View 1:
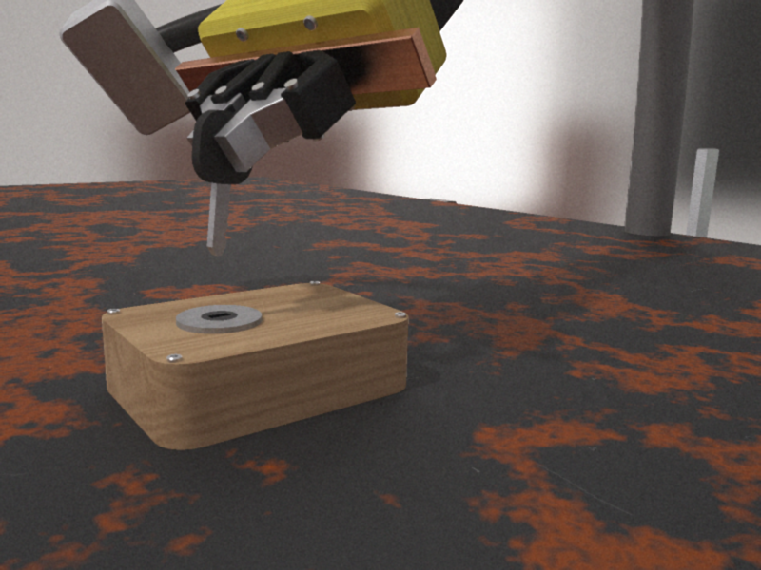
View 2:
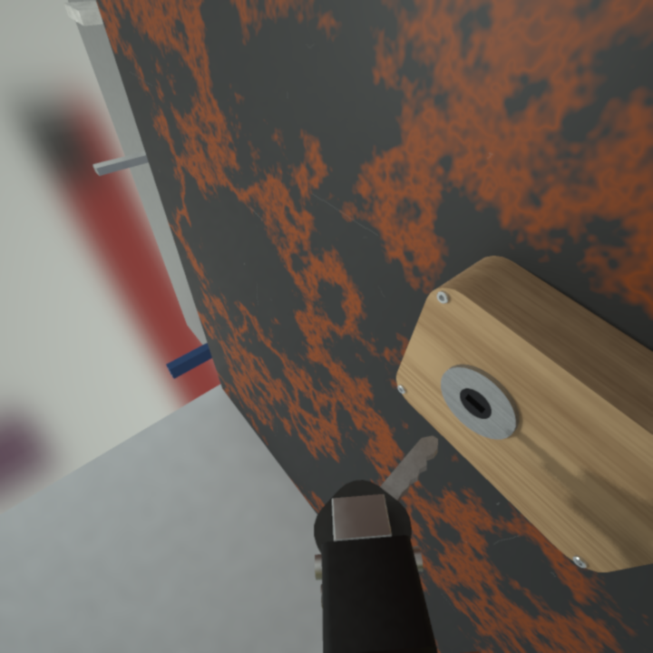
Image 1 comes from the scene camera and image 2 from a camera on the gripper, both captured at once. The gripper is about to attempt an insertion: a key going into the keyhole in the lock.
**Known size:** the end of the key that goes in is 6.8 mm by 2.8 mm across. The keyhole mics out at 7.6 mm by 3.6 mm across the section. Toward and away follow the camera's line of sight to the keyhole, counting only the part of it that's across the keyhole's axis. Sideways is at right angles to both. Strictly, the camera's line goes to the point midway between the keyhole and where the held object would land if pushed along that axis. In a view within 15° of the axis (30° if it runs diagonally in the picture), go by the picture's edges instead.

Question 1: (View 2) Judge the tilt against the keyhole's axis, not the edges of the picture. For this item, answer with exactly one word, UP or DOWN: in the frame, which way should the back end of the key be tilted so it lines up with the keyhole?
UP

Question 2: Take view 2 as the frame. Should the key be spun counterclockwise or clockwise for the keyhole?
Clockwise
